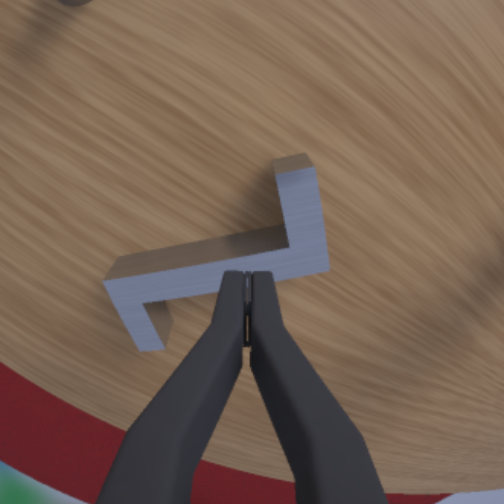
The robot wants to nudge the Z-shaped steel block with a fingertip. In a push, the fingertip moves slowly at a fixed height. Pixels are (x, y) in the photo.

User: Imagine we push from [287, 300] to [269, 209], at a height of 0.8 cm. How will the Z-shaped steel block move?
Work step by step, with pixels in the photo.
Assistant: In the photo, it goes mostly up.
The center of mass is at [212, 264]. Projected to the push's height, it's at [214, 257].
The push's line passes right of the center of mass.
Pushing up, right of the center of mass, turns it counterclockwise.
Answer: It slides, and turns counterclockwise by about 30° (seen from above).
